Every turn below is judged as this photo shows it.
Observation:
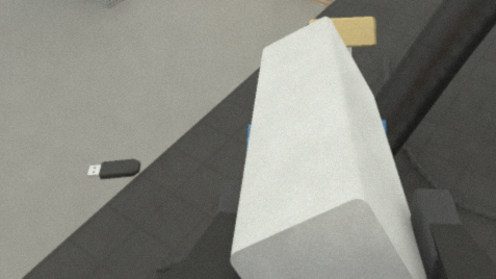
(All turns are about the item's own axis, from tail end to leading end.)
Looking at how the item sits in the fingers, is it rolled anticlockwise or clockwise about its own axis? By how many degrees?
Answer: 31 degrees anticlockwise

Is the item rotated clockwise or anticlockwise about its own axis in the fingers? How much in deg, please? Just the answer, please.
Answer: 31 degrees anticlockwise
